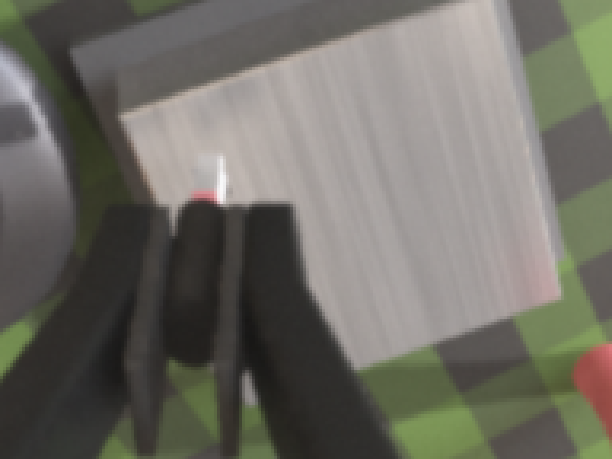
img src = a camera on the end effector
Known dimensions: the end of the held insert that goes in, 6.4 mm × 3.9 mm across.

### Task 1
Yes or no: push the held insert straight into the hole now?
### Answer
No. Swing the held insert's back end 9° to the right, pivoting on its tip. Twist it 16° anticlockwise, as seen from its back end. Move the held insert 7.6 mm further from the camera. Then push it straight in.
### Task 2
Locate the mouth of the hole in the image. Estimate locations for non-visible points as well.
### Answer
[212, 182]
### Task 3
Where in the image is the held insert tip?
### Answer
[211, 170]
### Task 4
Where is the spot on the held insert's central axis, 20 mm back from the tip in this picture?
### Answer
[202, 243]
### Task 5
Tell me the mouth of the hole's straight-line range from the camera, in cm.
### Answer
20.5 cm
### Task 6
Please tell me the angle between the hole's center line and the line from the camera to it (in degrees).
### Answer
30
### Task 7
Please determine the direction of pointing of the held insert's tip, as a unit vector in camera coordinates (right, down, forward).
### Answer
[-0.01, -0.51, 0.86]
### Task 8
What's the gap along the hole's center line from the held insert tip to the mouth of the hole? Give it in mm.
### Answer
9.7 mm
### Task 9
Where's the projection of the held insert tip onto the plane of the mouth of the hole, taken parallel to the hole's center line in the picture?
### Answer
[206, 143]
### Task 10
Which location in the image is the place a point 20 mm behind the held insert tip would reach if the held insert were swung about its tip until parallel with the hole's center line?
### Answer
[223, 236]
